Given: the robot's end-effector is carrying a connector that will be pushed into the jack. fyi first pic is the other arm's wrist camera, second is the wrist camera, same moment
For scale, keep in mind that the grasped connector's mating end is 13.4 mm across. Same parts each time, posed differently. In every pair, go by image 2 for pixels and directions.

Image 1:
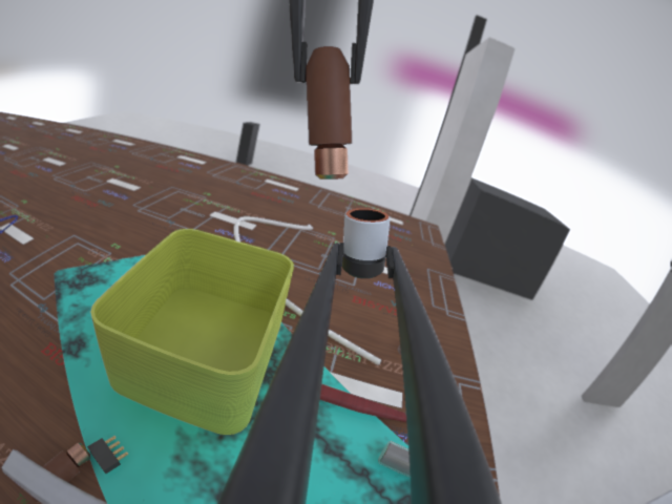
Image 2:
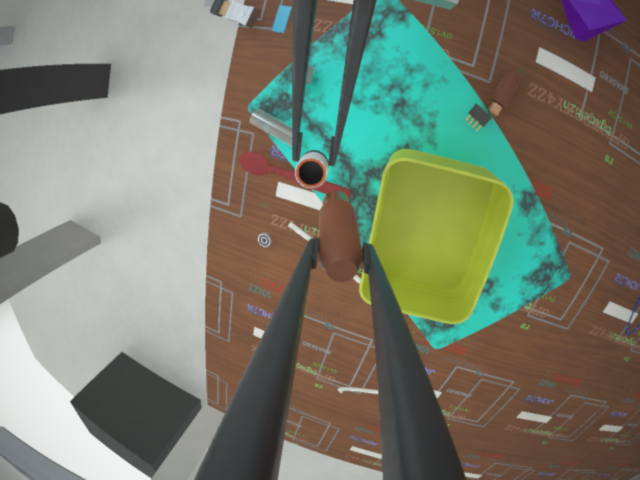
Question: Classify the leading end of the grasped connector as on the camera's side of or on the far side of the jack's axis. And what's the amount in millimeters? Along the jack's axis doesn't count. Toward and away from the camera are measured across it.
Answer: far side, 9 mm
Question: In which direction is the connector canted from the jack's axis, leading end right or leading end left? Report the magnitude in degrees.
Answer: left, 6°
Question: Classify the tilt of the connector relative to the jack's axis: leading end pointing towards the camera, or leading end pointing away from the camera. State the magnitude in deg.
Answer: towards, 9°
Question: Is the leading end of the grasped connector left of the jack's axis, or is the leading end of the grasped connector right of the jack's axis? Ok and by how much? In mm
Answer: right, 15 mm
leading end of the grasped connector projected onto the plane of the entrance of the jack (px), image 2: (336, 193)

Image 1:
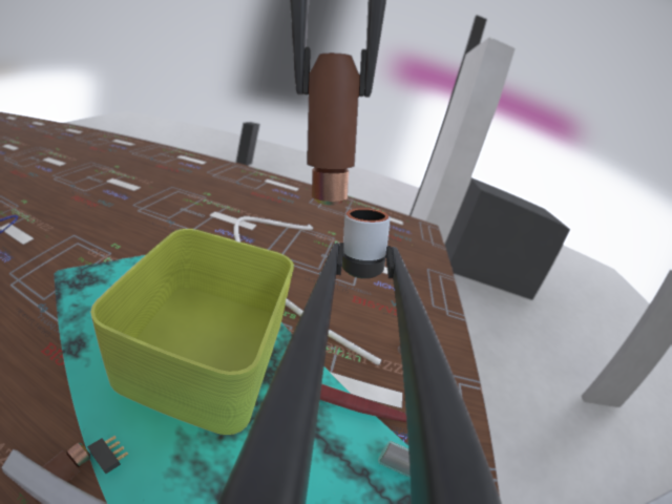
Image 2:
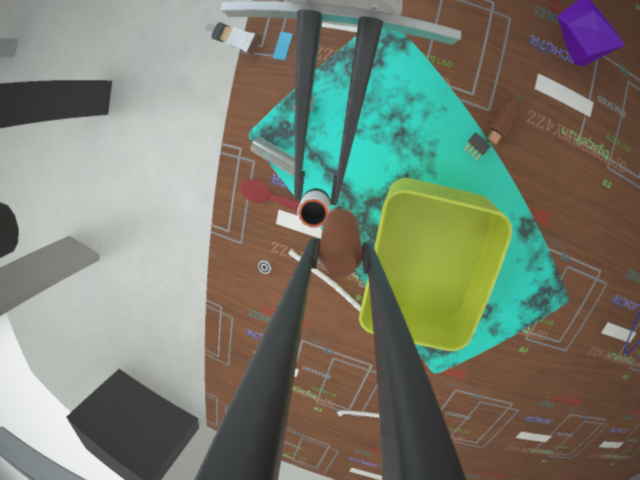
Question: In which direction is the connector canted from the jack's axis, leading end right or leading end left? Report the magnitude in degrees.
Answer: 0°
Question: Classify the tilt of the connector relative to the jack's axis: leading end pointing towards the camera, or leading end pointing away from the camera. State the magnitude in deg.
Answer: 0°
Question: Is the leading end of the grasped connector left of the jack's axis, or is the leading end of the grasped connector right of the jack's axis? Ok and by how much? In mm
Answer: right, 15 mm
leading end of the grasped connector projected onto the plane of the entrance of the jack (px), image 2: (340, 214)
